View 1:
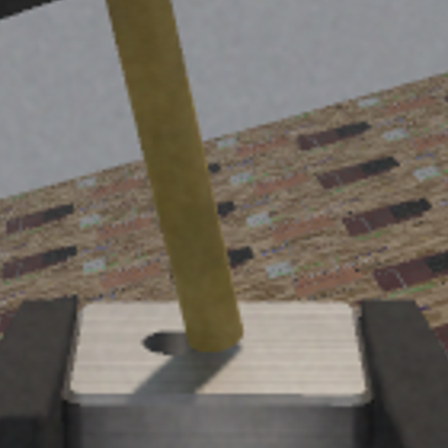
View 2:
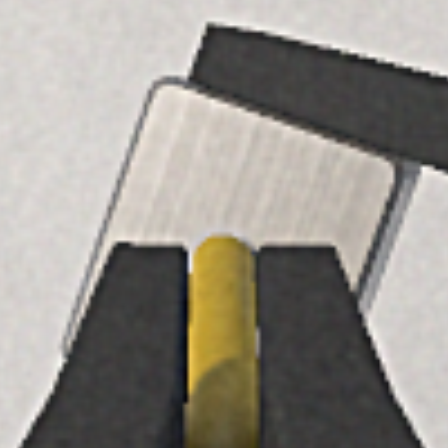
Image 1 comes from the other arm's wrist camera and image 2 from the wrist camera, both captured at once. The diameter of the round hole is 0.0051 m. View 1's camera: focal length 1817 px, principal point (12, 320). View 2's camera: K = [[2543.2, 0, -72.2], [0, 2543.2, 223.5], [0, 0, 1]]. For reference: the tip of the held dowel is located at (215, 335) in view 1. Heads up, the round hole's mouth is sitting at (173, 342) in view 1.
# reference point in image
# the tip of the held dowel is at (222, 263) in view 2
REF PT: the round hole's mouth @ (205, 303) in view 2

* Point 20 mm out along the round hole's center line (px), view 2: (157, 330)
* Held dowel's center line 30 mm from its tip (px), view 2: (221, 418)
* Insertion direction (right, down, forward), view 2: [0.26, -0.06, 0.96]
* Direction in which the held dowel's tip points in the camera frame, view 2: [0.11, -0.30, 0.95]
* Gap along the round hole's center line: 1 mm
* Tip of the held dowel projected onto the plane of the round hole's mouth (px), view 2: (224, 262)
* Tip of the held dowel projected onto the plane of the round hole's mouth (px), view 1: (215, 344)
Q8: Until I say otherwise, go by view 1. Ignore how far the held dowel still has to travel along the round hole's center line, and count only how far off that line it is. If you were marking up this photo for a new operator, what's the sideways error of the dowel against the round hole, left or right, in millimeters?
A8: Right, 3 mm
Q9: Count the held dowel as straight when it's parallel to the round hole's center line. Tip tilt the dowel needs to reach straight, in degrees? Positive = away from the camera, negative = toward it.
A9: -13°
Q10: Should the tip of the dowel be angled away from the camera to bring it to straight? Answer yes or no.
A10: no
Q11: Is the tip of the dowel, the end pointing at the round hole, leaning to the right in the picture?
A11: Yes
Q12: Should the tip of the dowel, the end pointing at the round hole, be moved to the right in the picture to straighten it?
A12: No
